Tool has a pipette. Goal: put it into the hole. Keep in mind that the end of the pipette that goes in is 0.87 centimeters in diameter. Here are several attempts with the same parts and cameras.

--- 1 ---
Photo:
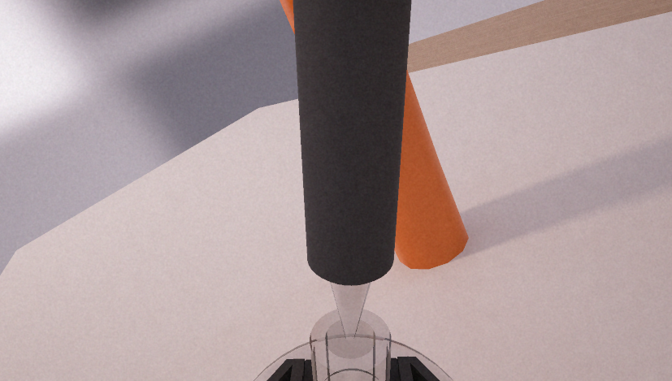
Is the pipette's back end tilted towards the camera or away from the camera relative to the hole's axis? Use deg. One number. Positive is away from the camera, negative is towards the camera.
0.7

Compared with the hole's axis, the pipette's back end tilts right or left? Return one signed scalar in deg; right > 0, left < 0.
1.3
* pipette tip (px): (349,336)

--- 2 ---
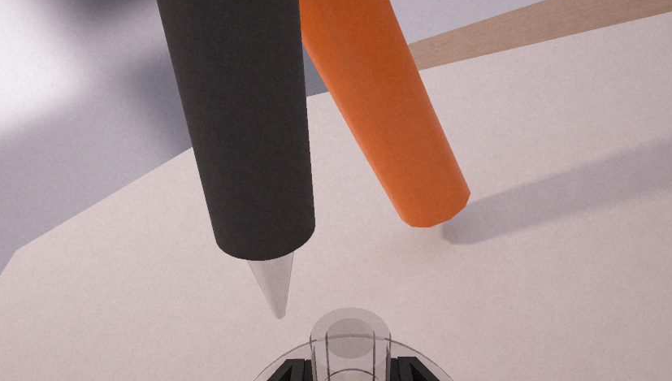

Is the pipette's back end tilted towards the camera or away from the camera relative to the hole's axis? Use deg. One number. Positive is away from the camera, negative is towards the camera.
-3.7
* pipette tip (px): (279,314)

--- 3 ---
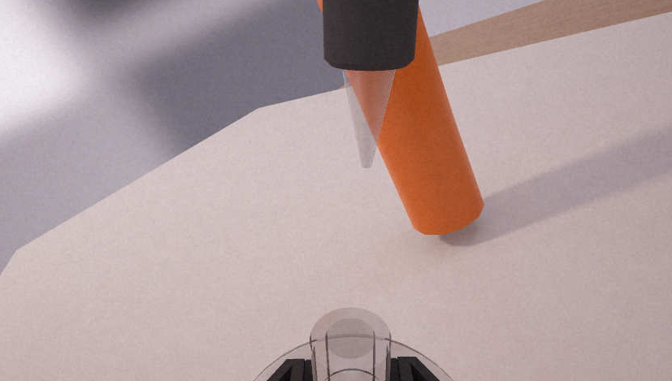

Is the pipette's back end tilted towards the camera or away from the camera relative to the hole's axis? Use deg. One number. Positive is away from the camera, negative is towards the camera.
1.9

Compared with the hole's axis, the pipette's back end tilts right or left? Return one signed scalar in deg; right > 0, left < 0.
1.1
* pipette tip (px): (366,166)

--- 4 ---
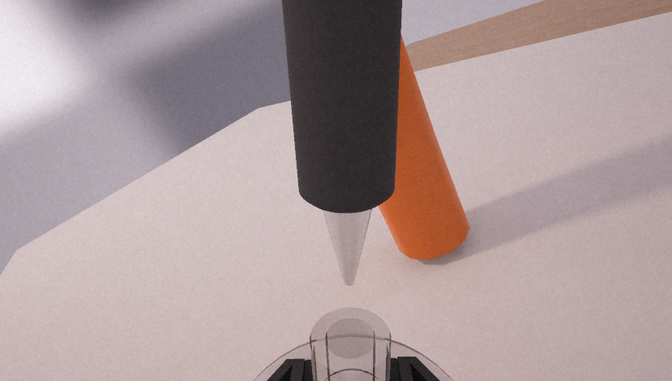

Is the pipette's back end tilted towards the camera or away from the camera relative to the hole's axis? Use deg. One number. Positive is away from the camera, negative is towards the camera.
0.0

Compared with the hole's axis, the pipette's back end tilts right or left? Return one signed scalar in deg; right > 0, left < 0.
0.0
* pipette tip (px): (349,282)

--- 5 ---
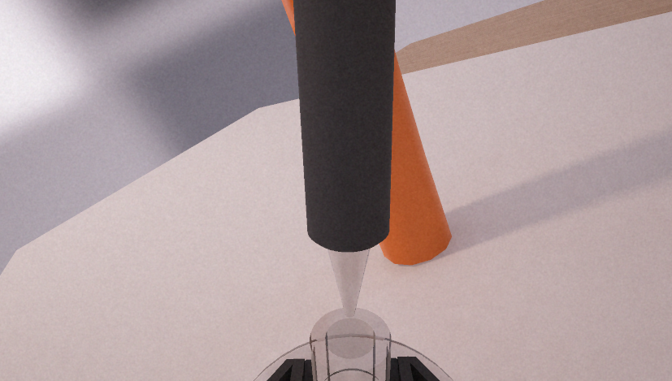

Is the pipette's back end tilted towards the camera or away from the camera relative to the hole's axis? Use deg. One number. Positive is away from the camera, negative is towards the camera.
5.5

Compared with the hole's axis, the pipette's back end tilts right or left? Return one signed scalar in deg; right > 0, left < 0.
0.4
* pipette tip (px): (349,314)

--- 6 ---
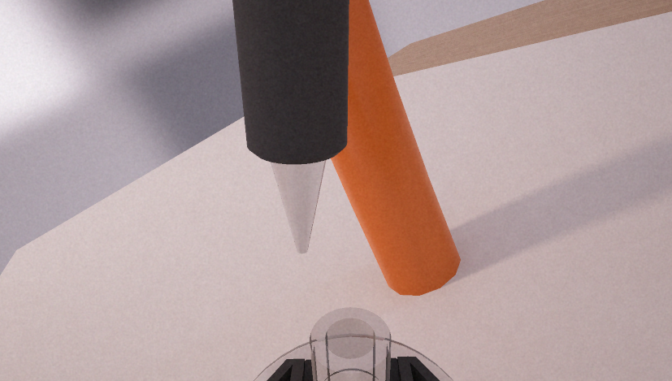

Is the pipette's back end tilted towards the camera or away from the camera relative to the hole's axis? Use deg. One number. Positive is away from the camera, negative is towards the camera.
2.6

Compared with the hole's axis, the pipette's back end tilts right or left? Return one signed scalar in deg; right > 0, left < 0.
2.2
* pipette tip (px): (302,250)

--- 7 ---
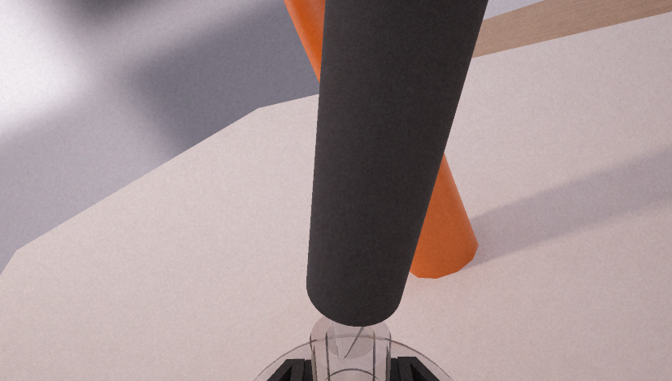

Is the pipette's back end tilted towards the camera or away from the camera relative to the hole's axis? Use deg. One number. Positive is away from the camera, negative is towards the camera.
-8.3

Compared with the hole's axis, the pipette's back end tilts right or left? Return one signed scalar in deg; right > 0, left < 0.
7.1
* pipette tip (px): (341,354)
